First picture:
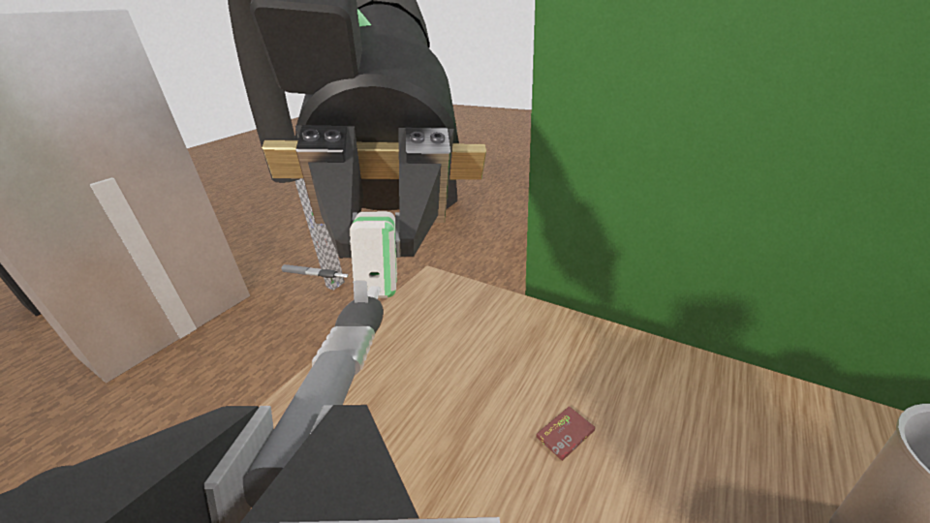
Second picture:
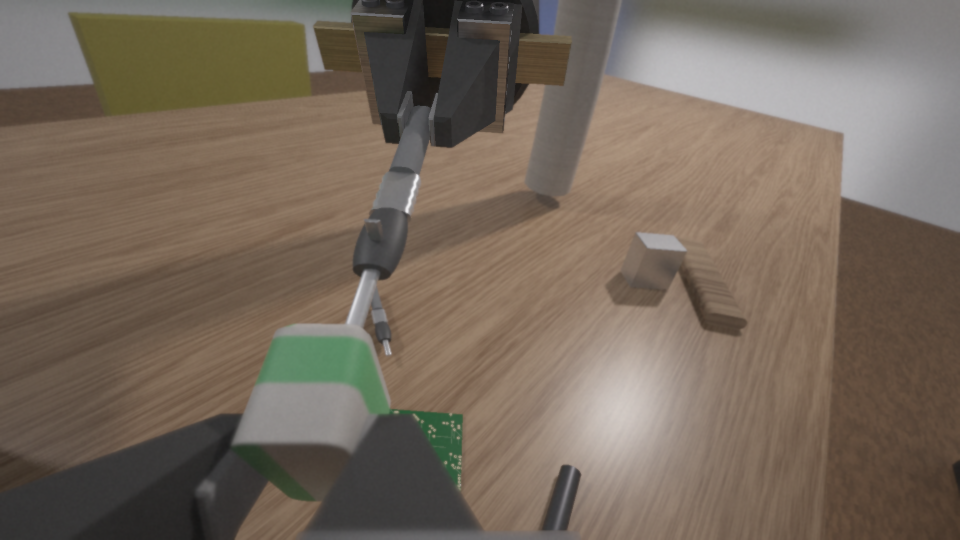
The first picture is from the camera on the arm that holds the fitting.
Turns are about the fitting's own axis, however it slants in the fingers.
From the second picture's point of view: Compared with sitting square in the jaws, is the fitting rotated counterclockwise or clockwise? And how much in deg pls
0°
